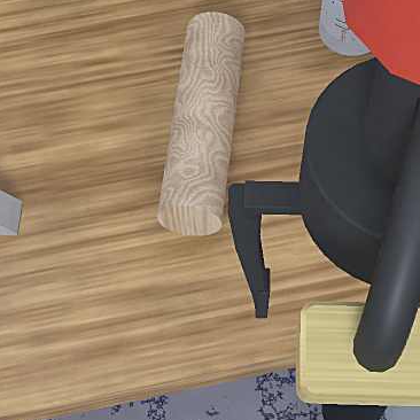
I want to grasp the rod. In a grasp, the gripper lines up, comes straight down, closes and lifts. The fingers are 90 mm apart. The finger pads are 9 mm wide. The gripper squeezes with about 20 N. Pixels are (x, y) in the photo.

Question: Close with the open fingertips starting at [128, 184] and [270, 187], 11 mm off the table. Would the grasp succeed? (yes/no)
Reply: yes
